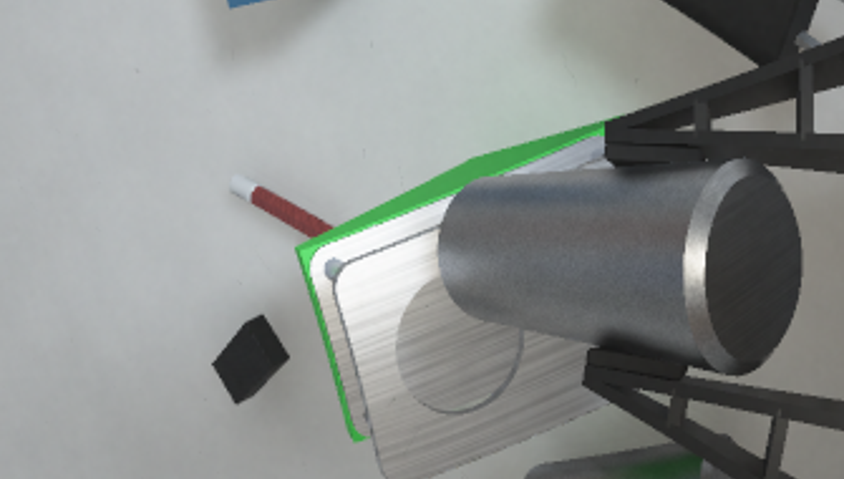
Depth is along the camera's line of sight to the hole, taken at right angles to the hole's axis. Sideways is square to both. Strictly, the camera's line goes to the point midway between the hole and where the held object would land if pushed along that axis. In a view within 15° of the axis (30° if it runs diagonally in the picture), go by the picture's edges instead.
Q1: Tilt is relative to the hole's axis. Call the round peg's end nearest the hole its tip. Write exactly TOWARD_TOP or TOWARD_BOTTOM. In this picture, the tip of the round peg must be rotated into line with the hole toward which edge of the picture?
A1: TOWARD_TOP
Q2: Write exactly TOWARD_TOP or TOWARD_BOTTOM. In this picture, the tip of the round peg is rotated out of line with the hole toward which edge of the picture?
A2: TOWARD_BOTTOM
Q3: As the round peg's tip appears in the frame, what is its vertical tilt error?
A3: Tip tilted down
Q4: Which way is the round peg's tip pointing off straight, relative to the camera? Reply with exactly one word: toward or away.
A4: toward
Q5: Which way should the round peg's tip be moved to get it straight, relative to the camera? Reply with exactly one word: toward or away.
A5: away
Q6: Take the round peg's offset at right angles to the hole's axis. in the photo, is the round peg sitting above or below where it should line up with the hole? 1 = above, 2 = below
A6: 1
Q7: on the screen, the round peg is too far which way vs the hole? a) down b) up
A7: b
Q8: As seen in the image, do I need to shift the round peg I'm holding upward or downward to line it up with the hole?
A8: downward
